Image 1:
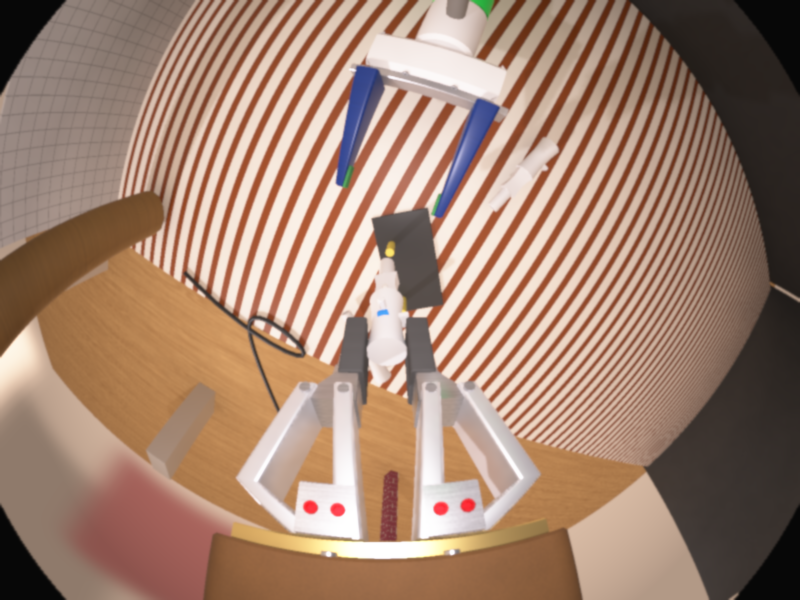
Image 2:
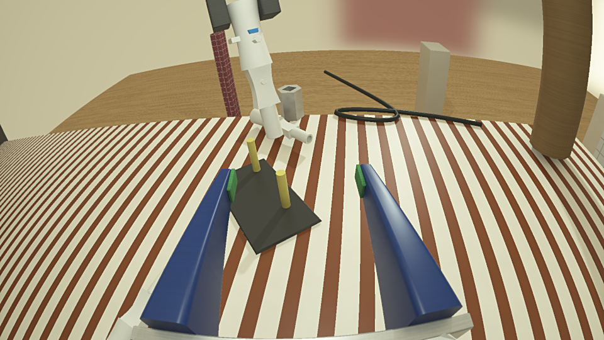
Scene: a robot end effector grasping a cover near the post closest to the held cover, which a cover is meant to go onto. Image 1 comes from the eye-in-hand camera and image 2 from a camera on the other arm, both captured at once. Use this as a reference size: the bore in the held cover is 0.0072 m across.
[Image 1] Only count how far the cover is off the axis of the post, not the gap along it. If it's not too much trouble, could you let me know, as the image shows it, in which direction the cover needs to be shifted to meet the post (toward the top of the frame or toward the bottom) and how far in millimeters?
Toward the top of the frame, 2.1 mm
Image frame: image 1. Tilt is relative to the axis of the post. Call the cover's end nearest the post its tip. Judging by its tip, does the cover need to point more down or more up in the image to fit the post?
down
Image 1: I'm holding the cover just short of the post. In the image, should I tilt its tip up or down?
Down
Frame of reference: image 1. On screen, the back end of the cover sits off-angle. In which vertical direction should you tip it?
Up
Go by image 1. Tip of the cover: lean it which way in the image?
Right
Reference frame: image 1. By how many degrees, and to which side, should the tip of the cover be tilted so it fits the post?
3° to the right
